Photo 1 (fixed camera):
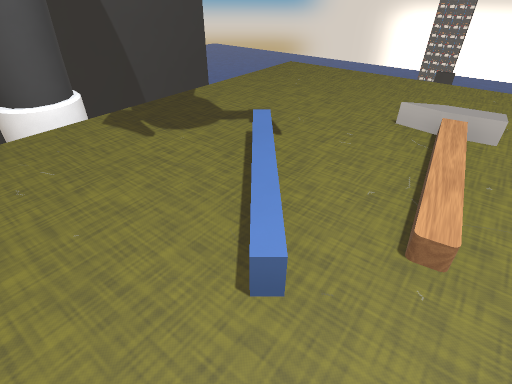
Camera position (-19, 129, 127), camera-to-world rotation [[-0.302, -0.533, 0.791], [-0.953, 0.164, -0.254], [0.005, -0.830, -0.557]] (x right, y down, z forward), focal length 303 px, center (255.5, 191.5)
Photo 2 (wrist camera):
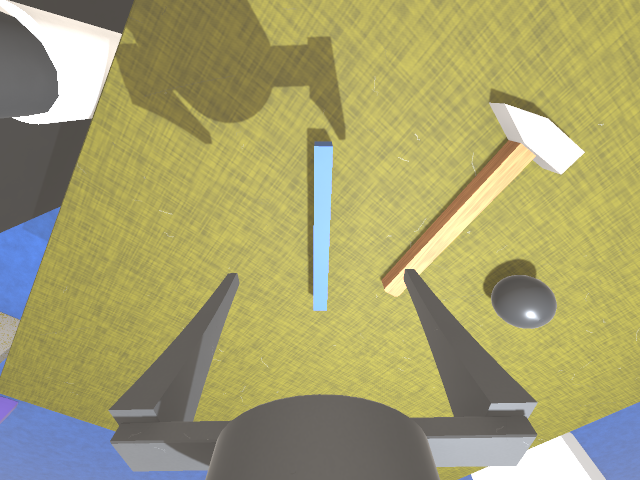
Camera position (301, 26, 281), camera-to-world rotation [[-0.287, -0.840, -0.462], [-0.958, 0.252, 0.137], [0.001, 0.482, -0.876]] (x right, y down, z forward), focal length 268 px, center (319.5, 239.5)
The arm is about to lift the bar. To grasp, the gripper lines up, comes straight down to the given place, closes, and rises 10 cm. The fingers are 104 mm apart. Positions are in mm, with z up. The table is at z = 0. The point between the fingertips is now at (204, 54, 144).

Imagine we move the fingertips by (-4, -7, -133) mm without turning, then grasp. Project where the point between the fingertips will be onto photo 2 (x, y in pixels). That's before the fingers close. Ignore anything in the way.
(327, 202)

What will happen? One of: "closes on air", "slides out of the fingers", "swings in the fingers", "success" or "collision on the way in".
success

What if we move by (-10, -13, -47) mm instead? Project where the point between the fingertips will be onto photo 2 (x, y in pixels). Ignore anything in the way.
(339, 246)

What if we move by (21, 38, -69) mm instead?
(269, 217)

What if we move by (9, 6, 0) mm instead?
(307, 266)

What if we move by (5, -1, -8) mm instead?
(320, 261)

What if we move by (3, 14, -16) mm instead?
(299, 263)

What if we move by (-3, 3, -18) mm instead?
(317, 265)

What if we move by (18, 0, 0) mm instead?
(312, 252)

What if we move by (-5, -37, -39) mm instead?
(371, 238)
